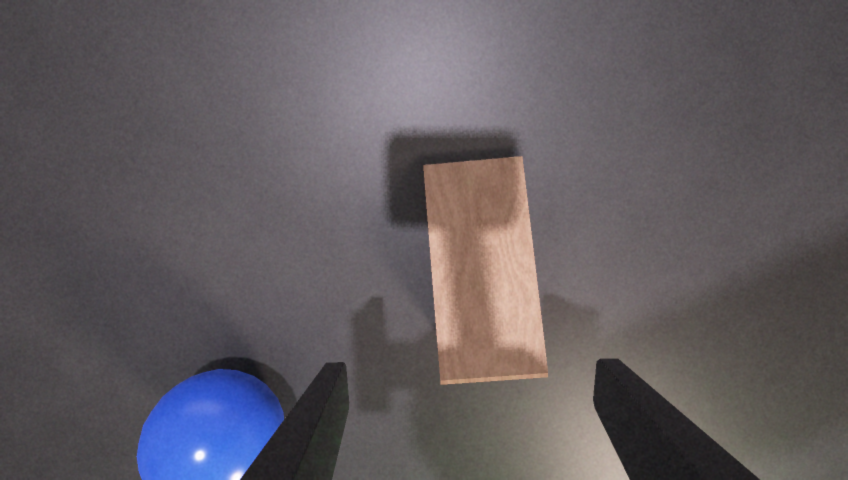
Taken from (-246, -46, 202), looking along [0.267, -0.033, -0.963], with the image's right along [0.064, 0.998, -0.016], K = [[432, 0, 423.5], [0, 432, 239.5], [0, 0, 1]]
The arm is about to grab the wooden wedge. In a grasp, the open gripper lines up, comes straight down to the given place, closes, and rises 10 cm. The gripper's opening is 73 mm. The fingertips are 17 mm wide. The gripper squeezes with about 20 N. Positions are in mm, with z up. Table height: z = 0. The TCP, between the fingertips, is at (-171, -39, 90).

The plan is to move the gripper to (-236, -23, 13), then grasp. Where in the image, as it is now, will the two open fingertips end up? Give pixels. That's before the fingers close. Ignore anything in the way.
(401, 143) and (572, 138)

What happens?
The fingers miss it, and close on air.
